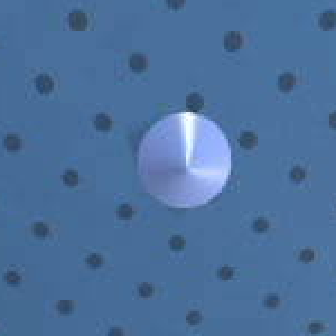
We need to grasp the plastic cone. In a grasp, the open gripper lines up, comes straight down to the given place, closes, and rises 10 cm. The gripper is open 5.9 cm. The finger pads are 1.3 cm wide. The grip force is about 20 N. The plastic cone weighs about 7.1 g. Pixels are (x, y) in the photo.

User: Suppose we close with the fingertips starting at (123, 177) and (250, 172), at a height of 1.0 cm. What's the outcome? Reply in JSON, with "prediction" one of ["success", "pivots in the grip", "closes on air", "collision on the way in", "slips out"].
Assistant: {"prediction": "slips out"}
